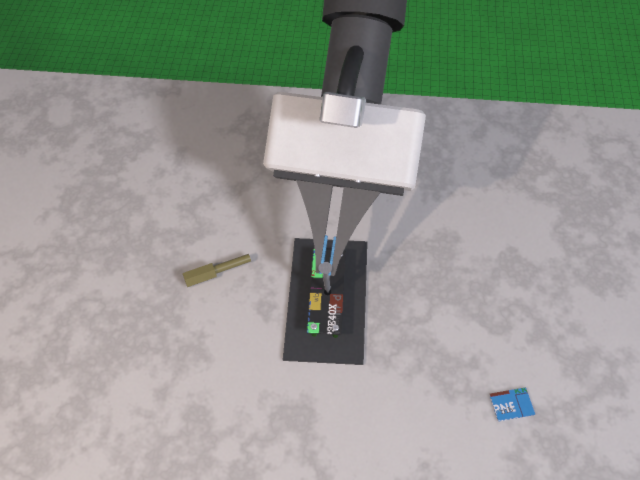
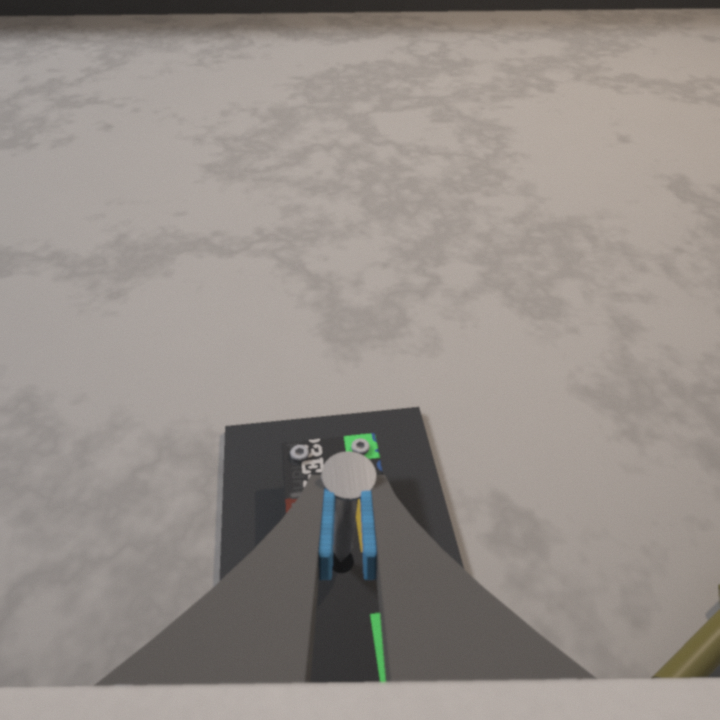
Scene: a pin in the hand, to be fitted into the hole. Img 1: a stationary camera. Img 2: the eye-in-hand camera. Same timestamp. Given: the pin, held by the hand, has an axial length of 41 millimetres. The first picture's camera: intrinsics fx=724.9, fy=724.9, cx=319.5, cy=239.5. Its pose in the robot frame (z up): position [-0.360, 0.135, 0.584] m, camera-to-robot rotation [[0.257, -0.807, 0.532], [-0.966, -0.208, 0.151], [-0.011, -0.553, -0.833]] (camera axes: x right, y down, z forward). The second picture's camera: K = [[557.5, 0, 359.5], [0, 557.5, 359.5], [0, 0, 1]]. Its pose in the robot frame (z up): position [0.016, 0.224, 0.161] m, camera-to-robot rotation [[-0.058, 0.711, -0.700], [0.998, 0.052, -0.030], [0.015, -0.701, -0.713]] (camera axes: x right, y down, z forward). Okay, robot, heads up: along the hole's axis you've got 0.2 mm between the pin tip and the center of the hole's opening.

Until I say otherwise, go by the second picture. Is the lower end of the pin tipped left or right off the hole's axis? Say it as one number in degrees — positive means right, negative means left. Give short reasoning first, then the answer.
Lower end at [340, 560]
30 mm back along its center line: [346, 501]
If it were straight, that would be at [339, 501]
The difference has a component of 6.8 px right
At about 4.39 px/mm, that's 6.8 / 4.39 = 1.5 mm
Its upper end leans asin(1.5 / 30) = 3° that way, so its lower end points left
=> -3
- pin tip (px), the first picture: [327, 292]
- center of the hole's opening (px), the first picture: [327, 292]
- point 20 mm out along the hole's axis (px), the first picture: [327, 280]
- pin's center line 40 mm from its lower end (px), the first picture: [325, 268]
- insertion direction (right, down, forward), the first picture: [0.01, 0.55, 0.83]
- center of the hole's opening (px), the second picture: [341, 561]
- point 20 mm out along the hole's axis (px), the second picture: [341, 524]
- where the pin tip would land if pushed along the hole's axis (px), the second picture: [340, 560]
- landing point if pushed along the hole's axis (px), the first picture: [327, 292]
